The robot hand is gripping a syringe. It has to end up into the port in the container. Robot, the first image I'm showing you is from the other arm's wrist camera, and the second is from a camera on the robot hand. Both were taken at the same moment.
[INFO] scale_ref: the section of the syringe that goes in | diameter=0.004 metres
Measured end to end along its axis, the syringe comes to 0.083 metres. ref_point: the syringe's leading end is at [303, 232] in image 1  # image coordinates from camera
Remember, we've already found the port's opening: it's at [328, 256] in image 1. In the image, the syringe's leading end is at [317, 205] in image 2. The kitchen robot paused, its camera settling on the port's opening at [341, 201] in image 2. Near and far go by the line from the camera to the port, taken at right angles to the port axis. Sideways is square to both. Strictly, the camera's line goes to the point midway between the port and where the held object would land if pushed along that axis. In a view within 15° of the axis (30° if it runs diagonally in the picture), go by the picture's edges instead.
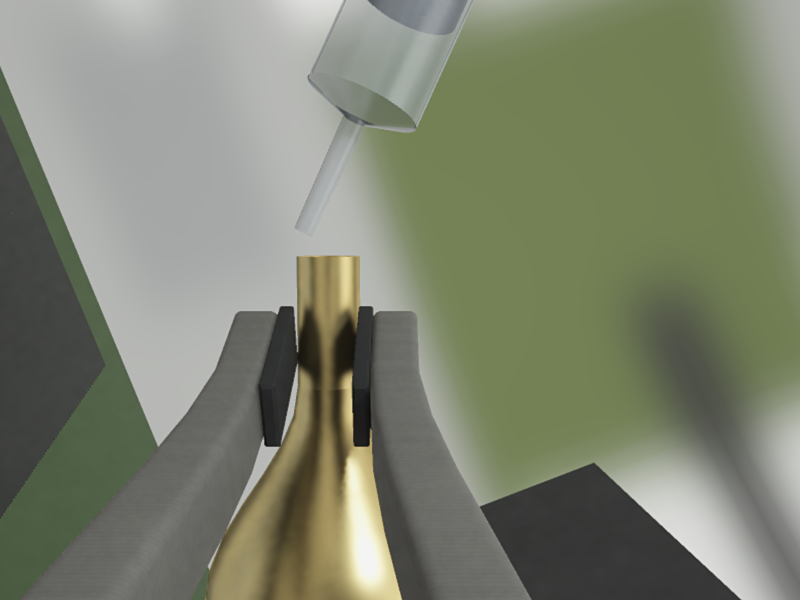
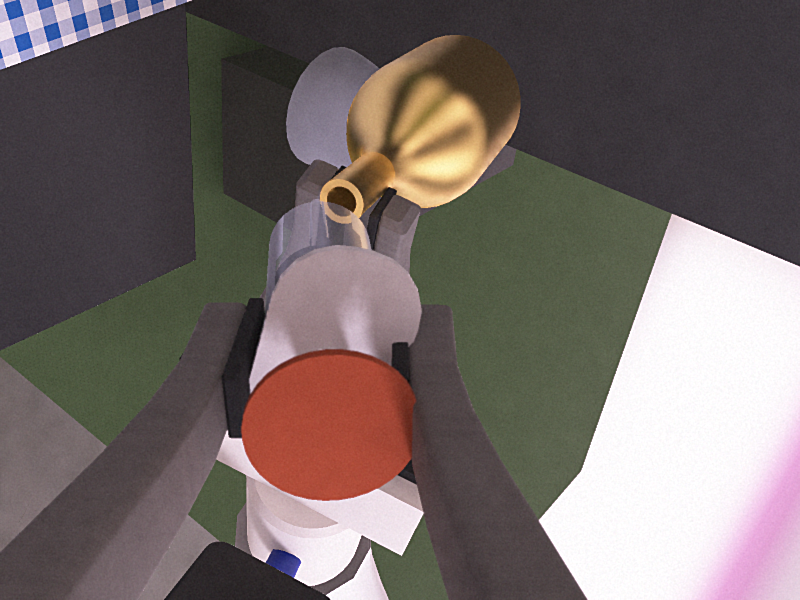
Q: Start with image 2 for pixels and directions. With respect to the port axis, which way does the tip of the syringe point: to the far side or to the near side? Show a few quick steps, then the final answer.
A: Tip at [317, 205]
50 mm back along its center line: [324, 312]
If it were straight, that would be at [197, 304]
The difference has a component of 71.6 px to the near side
At about 4.6 px/mm, that's 71.6 / 4.6 = 15.6 mm
Its tail end leans asin(15.6 / 50) = 18° that way, so its tip points to the far side
Final answer: far side
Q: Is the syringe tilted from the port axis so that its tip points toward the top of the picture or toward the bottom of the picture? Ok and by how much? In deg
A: up, 17 degrees
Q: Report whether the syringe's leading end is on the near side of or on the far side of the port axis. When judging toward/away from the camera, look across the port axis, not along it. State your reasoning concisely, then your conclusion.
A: Image 2: tip at [317, 205], port at [341, 201]
Image 1: tip at [303, 232], port at [328, 256]
Let g be the gap along the axis, d the offset away from image 2's camera, and s the offset downward in image 2
s ≈ -2.8 mm
In image 2 it looks 4.7 mm out along the axis: 0.51 g + 0.86 d + 0.01 s = 4.7
In image 1 it looks 3.9 mm out along the axis: 1.0 g - 0.02 d - 0.02 s = 3.9
Solving: g = 3.9 mm, d = 3.2 mm
Final answer: far side
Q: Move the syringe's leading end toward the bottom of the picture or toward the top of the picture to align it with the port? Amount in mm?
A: down, 2.8 mm
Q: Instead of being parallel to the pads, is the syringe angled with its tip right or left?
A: left
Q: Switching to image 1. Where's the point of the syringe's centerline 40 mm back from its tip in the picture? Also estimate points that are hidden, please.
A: [402, 15]
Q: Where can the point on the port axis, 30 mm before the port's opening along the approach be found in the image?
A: [327, 72]
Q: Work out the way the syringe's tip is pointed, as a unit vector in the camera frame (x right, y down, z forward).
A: [-0.41, 0.91, -0.06]
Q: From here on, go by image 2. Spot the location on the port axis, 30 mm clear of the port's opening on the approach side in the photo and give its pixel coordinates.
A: [282, 253]
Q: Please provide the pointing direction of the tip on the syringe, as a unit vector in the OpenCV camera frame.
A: [-0.11, -0.46, 0.88]
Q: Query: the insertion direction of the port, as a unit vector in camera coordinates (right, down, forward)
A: [0.32, -0.43, 0.84]
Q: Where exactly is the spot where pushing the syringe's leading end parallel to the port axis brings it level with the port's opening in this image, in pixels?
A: [324, 199]
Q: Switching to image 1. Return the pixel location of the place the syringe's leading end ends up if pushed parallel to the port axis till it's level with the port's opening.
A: [303, 256]
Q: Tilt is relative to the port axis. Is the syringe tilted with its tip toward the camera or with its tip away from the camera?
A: It's tilted 6° with its tip toward the camera.
